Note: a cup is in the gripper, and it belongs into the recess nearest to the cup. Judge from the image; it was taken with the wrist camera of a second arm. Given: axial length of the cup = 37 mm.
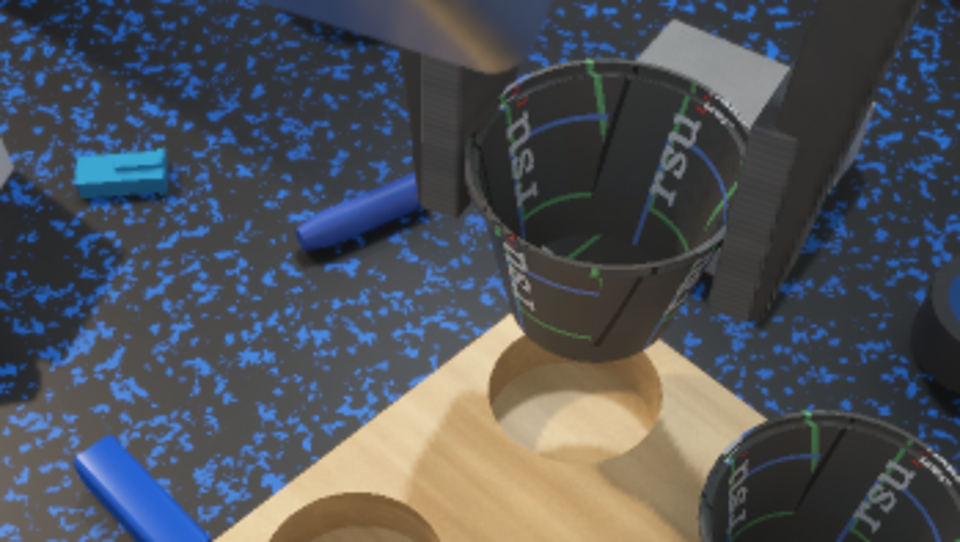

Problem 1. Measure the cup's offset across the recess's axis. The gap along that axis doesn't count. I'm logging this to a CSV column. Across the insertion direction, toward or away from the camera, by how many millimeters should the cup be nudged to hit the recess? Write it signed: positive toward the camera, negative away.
4.5

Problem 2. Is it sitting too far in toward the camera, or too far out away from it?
Too far out away from it

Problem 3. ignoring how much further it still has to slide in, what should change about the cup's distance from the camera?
make it closer
